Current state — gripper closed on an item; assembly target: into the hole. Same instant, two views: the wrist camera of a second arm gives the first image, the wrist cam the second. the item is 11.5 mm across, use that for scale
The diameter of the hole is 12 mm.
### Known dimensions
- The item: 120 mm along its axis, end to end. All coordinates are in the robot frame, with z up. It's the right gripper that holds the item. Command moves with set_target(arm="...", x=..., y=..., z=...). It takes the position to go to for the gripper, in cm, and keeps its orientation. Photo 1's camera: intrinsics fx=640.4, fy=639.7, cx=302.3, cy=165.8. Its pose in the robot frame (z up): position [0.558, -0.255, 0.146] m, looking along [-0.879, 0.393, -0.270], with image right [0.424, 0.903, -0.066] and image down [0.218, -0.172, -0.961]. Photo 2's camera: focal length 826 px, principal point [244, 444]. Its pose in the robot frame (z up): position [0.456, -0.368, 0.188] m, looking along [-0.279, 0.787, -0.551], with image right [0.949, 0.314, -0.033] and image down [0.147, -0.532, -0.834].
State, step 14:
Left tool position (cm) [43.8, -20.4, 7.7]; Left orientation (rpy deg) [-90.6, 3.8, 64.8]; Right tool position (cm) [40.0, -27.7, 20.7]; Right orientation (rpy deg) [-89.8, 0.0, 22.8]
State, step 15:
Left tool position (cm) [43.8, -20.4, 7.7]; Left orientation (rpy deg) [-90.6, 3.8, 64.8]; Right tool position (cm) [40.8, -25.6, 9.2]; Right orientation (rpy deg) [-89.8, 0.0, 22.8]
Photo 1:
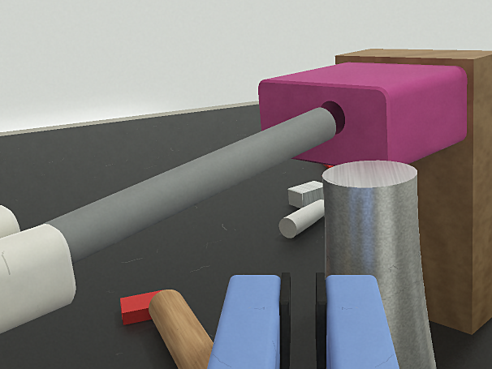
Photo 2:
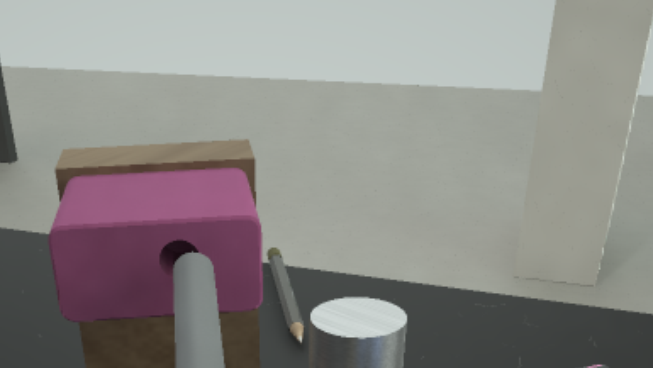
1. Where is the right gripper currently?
[40.8, -25.6, 9.2]
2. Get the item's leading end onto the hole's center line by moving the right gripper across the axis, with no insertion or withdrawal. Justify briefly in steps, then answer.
Now at [40.8, -25.6, 9.2]
Move by [-0.3, -0.1, 0.0]
x: 40.8 - 0.3 = 40.5
y: -25.6 - 0.1 = -25.7
z: 9.2 + 0.0 = 9.2
Answer: set_target(arm="right", x=40.5, y=-25.7, z=9.2)
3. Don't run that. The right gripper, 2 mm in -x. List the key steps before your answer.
Now at [40.8, -25.6, 9.2]
Move by [-0.2, 0.0, 0.0]
x: 40.8 - 0.2 = 40.6
y: -25.6 + 0.0 = -25.6
z: 9.2 + 0.0 = 9.2
Answer: set_target(arm="right", x=40.6, y=-25.6, z=9.2)
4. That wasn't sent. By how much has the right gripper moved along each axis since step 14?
[0.8, 2.1, -11.5]
